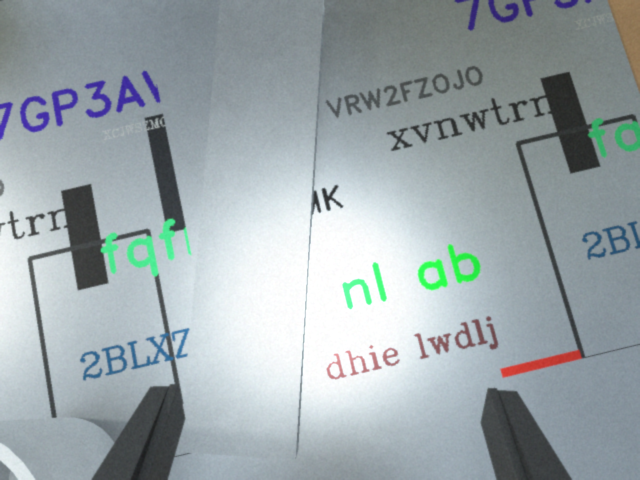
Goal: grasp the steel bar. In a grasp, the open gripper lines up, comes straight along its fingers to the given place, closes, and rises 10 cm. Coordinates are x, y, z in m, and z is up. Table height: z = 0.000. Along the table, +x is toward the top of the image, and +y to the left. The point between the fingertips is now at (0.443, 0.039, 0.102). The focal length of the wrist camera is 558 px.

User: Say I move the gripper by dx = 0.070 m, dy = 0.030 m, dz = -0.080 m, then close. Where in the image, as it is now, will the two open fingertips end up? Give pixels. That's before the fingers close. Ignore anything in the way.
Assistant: (167, 182) and (338, 183)

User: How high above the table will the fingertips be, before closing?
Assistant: 0.023 m

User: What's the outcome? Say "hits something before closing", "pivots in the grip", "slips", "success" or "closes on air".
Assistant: closes on air
